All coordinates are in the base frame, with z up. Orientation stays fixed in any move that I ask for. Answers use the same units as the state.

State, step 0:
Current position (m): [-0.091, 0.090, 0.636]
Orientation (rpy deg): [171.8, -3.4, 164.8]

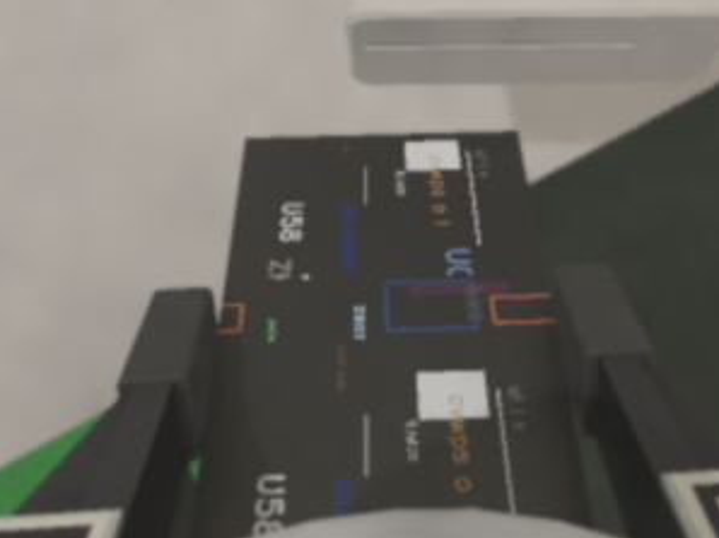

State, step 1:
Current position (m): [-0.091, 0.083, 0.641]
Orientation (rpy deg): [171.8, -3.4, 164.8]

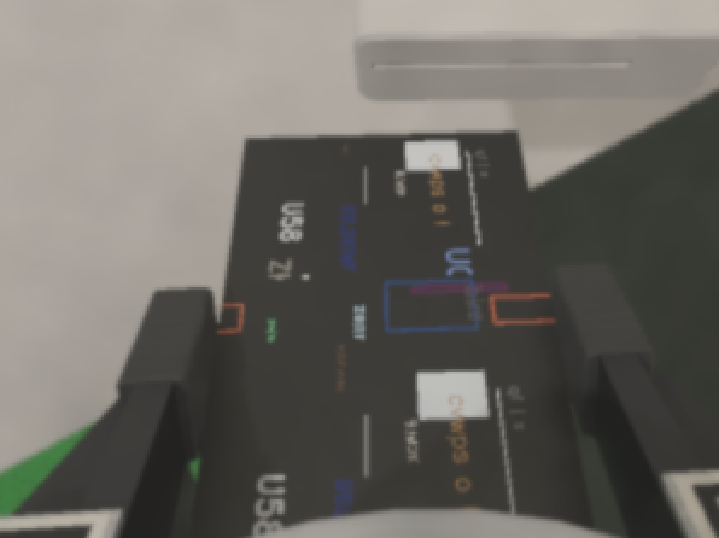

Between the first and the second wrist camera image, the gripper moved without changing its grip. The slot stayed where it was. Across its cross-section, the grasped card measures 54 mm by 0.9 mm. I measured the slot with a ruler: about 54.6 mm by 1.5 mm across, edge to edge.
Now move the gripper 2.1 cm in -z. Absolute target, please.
[-0.091, 0.083, 0.620]
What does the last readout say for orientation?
[171.8, -3.4, 164.8]
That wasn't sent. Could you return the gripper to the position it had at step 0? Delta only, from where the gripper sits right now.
[0.000, 0.007, -0.005]
